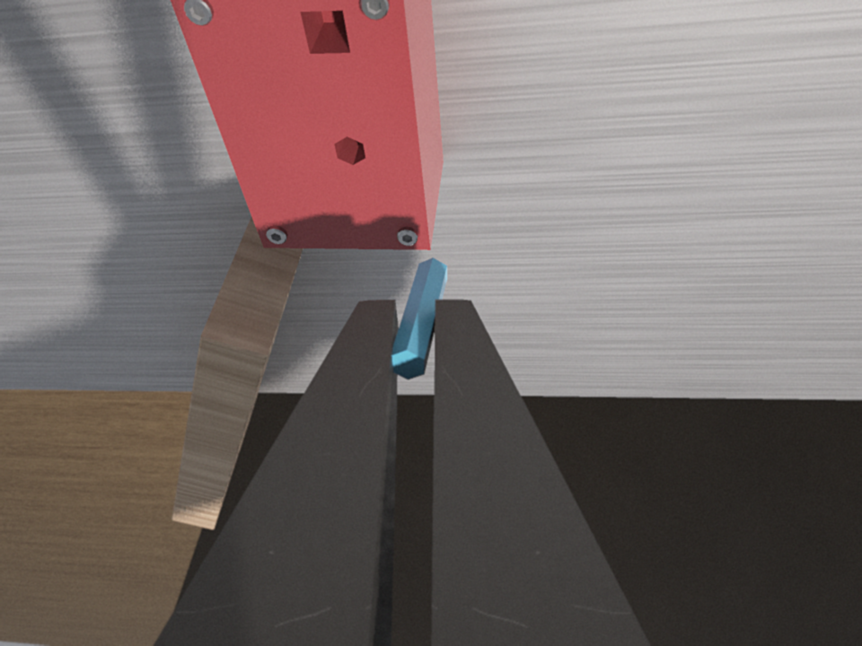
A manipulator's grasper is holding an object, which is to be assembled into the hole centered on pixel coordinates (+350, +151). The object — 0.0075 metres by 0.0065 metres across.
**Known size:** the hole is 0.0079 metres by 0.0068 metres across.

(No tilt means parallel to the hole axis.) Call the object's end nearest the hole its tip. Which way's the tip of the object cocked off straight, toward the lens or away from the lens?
Away

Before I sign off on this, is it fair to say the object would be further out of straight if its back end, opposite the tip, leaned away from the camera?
No

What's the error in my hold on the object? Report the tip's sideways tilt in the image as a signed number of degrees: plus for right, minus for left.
6°

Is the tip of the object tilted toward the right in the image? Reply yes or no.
yes

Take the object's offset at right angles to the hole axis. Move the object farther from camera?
No

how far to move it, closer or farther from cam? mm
closer, 11.7 mm

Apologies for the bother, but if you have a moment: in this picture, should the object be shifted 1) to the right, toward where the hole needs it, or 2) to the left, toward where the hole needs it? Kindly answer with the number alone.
2

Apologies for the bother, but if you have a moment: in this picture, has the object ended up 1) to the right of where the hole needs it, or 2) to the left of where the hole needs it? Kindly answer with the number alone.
1

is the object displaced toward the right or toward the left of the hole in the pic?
toward the right
